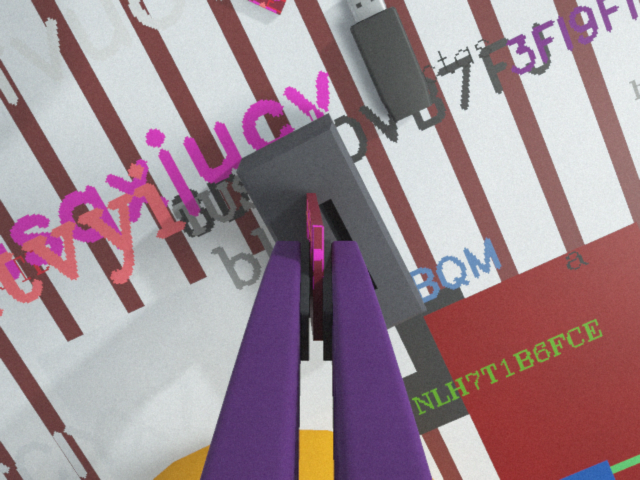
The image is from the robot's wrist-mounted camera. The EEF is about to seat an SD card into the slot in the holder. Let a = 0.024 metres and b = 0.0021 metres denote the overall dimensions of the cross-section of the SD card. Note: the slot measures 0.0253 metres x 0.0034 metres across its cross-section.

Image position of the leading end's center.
(311, 242)
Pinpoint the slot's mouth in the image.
(348, 247)
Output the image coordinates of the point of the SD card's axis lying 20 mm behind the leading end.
(315, 267)
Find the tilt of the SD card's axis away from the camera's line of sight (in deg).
16
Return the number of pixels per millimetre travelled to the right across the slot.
4.2
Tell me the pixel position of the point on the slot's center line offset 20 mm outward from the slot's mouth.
(354, 274)
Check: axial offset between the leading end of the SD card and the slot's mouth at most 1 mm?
Yes
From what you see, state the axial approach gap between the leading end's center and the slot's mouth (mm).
0.3
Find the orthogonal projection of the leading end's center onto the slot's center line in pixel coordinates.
(348, 248)
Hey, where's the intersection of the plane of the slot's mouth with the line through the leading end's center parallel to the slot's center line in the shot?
(311, 241)
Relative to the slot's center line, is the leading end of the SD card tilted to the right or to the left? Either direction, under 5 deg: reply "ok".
ok
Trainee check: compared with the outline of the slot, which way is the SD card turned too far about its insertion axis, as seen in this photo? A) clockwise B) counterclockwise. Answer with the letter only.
A
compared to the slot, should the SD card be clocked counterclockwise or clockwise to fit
counterclockwise
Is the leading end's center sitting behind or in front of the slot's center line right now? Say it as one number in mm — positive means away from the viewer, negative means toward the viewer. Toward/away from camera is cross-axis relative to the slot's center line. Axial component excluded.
-2.8
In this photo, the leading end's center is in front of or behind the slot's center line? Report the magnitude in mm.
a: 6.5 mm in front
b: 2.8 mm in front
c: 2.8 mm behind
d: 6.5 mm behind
b
